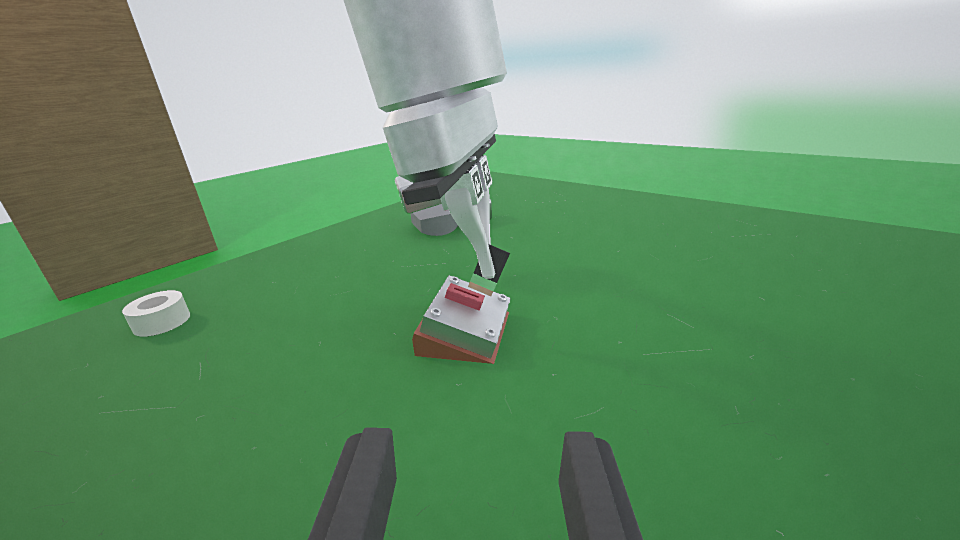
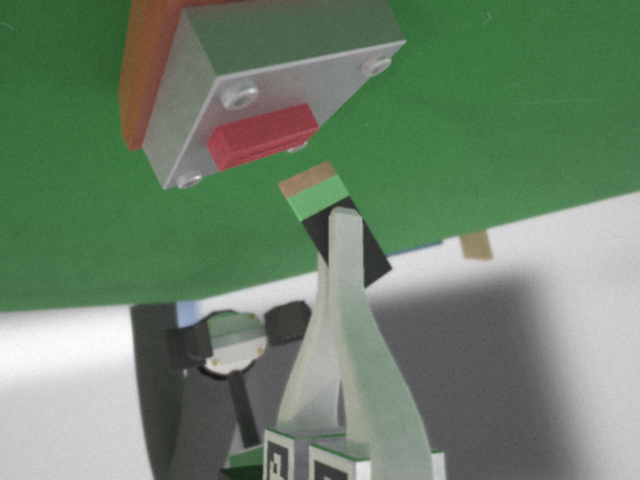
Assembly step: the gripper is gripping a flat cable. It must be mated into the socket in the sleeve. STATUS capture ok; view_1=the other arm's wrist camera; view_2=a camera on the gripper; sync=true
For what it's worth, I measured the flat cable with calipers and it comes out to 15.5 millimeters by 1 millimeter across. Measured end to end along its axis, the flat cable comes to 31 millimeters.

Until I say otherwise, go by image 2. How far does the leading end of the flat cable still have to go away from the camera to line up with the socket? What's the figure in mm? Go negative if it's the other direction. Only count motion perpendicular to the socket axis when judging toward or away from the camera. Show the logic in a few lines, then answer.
Image 2: tip at (304, 171), socket at (271, 149)
Image 1: tip at (479, 291), socket at (466, 292)
Let g be the gap along the axis, d the offset away from image 2's camera, and s the offset to the right in image 2
s ≈ 4.6 mm
In image 2 it looks 8.0 mm out along the axis: 0.97 g + 0.24 d - 0.01 s = 8.0
In image 1 it looks 3.0 mm out along the axis: 0.84 g - 0.48 d + 0.26 s = 3.0
Solving: g = 6.4 mm, d = 7.5 mm
Answer: -7.5
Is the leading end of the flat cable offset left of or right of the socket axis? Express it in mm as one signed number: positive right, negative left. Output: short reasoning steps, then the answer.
Tip at (304, 171), socket at (271, 149)
Gap along the axis ≈ 6.5 mm
Pushed straight in, it lands at (292, 147)
Its miss has a component of 19.8 px right
Scale that way ≈ 4.34 px/mm
Offset = 19.8 / 4.34 = 4.6 mm
Answer: 4.6
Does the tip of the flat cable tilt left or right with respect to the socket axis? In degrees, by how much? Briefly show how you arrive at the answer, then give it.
Tip at (304, 171)
30 mm back along its center line: (369, 280)
If it were straight, that would be at (360, 284)
The difference has a component of 10.1 px right
At about 4.21 px/mm, that's 10.1 / 4.21 = 2.4 mm
Its back end leans asin(2.4 / 30) = 5° that way, so its tip points left
Answer: 5° left
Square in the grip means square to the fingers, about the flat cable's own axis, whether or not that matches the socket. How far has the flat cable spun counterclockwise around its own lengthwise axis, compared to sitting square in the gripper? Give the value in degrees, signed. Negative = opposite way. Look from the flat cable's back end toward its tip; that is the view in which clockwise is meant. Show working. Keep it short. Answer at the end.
Across its tip, its midline runs from (278, 183) to (327, 161)
Square in the fingers, that would run from (278, 183) to (327, 161)
So it's rolled about 0°
Answer: 0
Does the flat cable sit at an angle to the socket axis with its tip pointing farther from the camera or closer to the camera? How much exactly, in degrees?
1° farther
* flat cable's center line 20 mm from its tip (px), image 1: (491, 264)
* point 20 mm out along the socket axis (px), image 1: (474, 265)
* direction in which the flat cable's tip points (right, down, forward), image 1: [-0.34, 0.83, 0.45]
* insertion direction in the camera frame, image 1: [-0.27, 0.83, 0.49]
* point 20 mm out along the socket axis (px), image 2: (311, 230)
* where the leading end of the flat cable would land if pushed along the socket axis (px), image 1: (476, 299)
